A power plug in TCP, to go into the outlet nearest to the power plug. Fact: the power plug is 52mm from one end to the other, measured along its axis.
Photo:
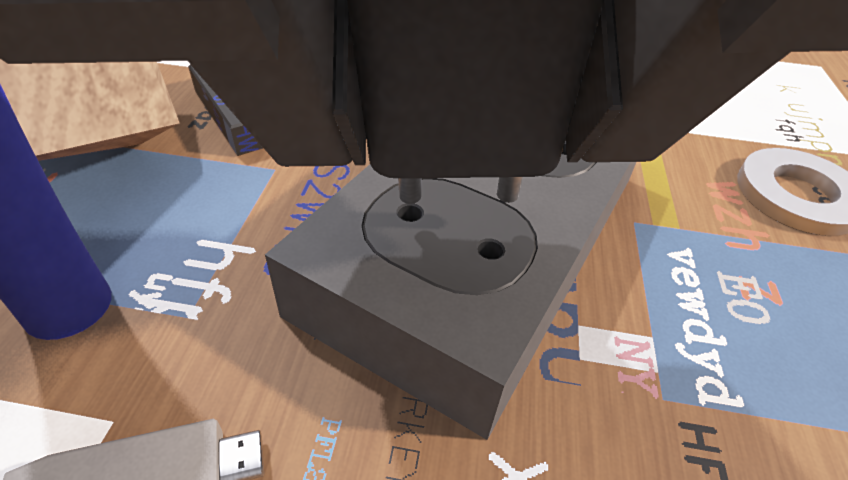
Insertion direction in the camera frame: [-0.05, 0.70, 0.71]
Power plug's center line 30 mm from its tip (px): (467, 66)
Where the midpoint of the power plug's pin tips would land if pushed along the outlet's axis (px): (455, 226)
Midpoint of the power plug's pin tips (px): (458, 196)
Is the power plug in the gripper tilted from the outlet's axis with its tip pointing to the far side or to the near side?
Far side
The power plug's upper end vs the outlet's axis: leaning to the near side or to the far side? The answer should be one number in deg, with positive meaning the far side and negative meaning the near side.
-9
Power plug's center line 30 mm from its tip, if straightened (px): (477, 50)
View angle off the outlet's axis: 46°
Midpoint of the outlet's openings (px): (449, 230)
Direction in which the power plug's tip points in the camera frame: [0.01, 0.58, 0.81]
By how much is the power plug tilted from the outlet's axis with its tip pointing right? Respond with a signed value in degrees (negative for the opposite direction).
2
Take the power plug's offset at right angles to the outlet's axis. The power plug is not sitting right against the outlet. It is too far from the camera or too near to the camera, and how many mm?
Too far from the camera, by 1.3 mm.
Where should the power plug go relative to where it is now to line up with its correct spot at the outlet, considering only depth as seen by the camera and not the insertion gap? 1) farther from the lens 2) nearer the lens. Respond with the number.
2
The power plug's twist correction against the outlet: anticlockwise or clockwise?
The twist correction is clockwise.
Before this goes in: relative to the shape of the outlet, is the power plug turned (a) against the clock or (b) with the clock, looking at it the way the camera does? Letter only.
a
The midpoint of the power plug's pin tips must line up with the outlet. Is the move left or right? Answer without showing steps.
Left
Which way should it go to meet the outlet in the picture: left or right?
Left
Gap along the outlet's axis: 8.1 mm
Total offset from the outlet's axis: 1.7 mm
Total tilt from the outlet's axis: 10°
